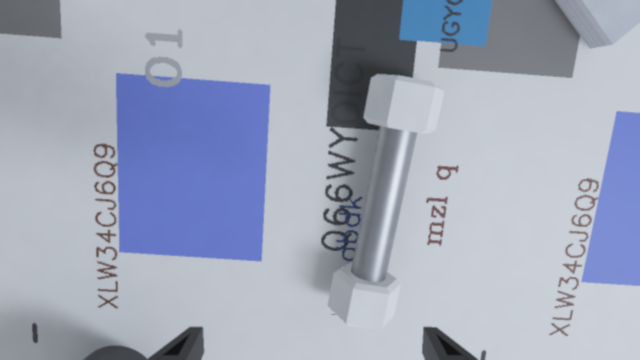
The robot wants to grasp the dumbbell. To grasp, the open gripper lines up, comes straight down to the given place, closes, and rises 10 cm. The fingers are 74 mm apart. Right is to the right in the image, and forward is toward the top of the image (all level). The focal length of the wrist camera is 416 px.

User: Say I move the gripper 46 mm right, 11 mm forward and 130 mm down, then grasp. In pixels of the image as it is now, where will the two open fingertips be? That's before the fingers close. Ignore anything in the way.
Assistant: (327, 207) and (442, 208)

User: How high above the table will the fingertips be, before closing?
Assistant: 27 mm

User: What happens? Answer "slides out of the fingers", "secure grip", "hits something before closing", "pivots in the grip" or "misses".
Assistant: slides out of the fingers

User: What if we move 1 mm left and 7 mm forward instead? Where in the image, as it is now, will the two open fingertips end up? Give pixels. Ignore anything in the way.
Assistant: (200, 321) and (421, 322)

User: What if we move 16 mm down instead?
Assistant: (214, 315) and (411, 315)

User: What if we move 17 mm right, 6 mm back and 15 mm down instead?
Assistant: (260, 330) and (456, 330)

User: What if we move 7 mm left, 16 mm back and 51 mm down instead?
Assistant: (219, 309) and (378, 309)

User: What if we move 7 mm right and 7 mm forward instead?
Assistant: (224, 319) and (445, 320)

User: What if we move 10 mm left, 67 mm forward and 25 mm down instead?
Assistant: (185, 135) and (387, 136)

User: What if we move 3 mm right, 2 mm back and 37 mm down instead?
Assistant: (234, 295) and (408, 295)

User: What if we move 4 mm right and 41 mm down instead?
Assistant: (237, 285) and (407, 286)
